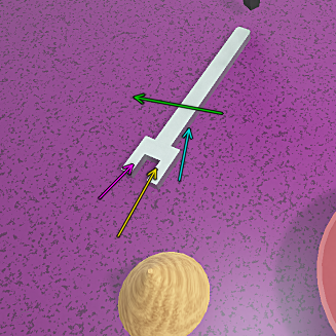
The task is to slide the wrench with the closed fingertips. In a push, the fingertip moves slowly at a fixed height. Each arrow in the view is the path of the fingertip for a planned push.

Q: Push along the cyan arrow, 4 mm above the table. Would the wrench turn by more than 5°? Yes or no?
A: No
